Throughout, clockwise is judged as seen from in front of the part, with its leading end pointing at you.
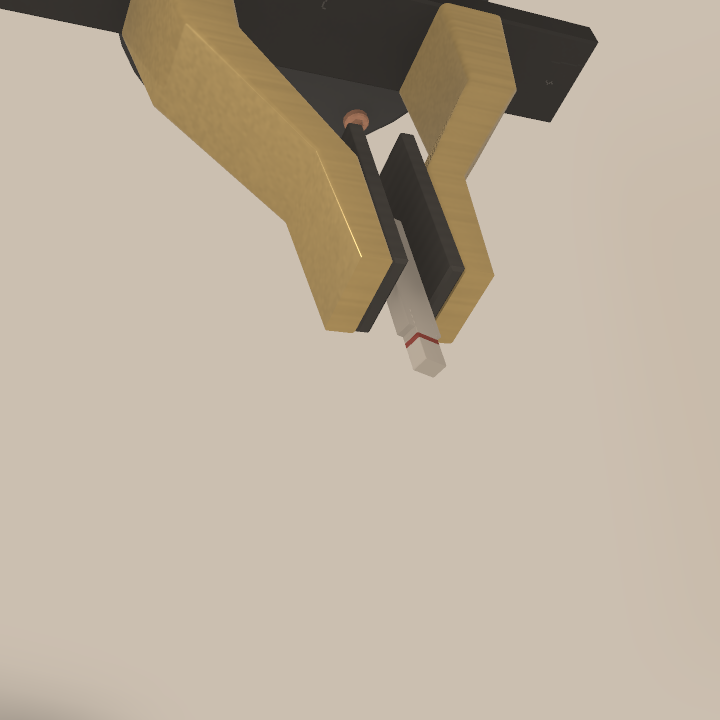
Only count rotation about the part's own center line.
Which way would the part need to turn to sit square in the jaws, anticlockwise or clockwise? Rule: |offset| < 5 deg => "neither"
Anticlockwise
